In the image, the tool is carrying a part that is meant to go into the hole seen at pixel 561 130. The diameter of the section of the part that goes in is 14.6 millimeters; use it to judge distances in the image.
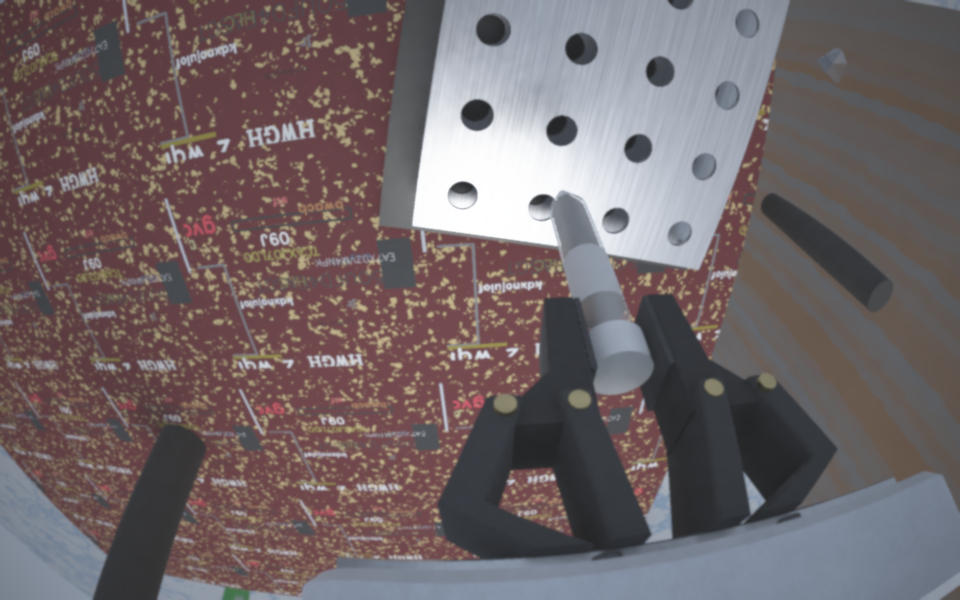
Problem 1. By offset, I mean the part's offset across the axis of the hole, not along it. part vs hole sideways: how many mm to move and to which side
7.9 mm, right
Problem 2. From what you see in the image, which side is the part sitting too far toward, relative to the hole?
The left
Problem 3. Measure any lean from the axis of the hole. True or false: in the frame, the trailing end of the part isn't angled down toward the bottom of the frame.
False
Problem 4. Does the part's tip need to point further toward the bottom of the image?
Yes
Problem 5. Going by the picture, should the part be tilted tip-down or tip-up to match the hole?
tip-down
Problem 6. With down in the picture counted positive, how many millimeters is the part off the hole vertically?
16.1 mm
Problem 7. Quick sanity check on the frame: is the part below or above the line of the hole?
Below
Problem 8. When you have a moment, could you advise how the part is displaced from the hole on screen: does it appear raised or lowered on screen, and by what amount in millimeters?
Lowered, 16.1 mm
